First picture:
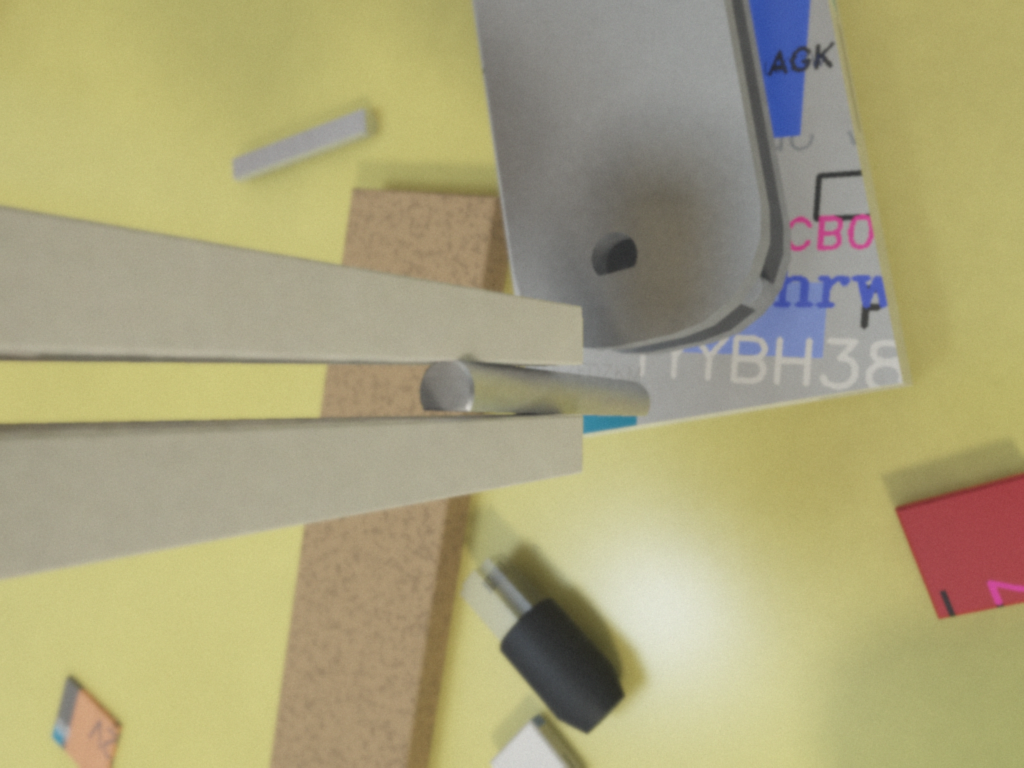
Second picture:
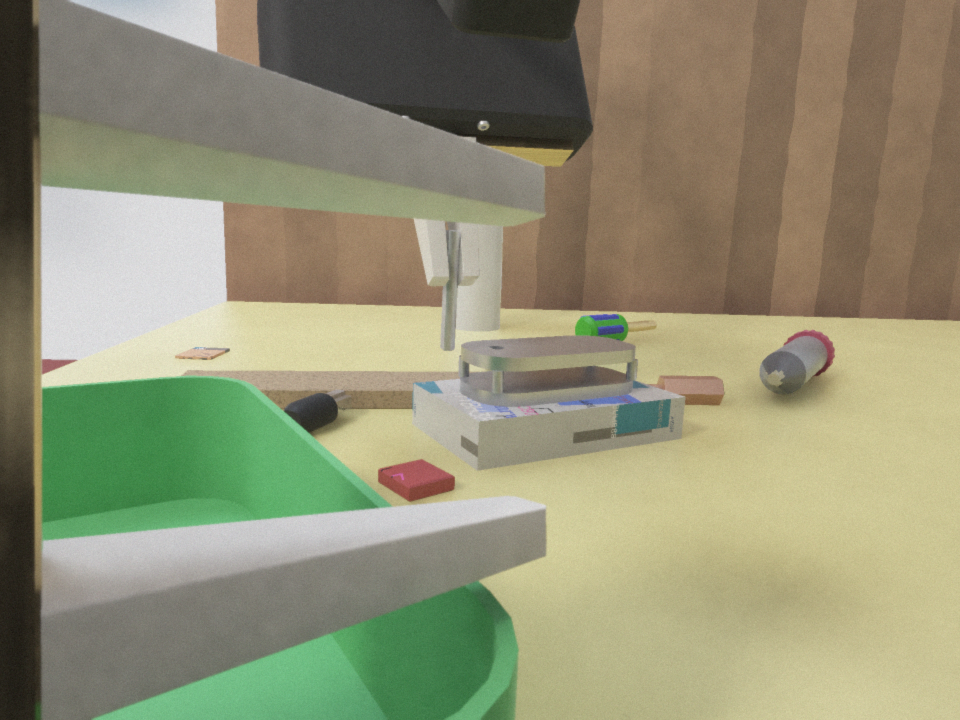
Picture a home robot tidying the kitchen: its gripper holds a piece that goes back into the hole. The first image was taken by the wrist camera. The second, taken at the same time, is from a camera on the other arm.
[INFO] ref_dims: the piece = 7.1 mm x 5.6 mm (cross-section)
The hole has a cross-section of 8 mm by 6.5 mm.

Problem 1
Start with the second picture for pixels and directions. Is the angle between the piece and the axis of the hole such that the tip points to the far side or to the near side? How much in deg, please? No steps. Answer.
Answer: 0°
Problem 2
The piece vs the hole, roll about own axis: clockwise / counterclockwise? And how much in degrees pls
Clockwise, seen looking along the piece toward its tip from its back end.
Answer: 10° clockwise
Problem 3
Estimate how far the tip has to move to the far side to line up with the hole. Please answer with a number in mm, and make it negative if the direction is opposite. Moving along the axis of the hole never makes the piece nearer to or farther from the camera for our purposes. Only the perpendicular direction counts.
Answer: 9.9
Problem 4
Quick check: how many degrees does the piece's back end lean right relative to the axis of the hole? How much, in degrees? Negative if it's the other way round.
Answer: 1
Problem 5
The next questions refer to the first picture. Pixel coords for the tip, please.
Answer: (629, 403)
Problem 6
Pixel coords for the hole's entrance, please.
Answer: (614, 256)
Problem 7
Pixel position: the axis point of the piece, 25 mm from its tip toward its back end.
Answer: (556, 398)
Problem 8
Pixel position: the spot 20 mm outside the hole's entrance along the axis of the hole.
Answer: (556, 233)
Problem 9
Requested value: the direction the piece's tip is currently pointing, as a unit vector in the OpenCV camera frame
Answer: [0.52, 0.04, 0.85]
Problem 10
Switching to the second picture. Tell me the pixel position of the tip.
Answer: (446, 349)
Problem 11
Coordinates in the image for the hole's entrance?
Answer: (495, 347)
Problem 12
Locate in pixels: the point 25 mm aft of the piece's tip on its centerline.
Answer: (449, 291)
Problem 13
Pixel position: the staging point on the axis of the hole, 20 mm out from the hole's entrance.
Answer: (497, 302)
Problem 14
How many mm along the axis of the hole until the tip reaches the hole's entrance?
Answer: 0.2 mm
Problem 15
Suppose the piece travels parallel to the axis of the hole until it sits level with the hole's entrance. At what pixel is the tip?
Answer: (446, 350)
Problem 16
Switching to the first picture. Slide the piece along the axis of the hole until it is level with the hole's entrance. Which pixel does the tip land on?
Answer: (630, 403)
